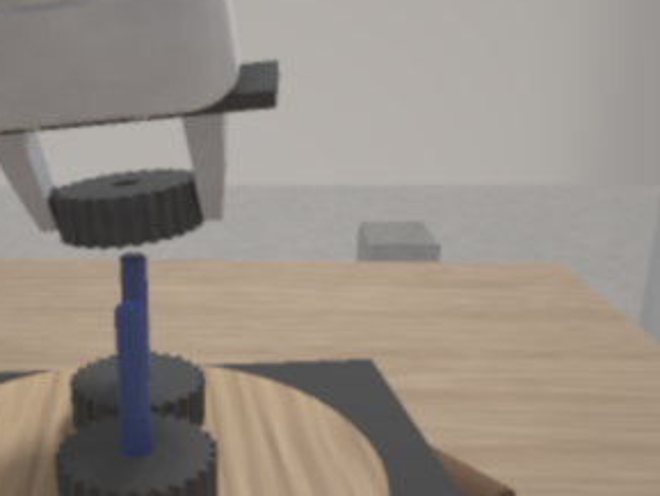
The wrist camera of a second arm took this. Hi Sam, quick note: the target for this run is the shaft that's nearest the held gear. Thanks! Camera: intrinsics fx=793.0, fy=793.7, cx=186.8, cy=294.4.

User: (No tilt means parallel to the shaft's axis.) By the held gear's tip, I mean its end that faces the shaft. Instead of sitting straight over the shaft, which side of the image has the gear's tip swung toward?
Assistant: Right
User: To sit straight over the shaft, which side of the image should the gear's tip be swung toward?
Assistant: Left
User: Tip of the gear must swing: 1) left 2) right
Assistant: 1
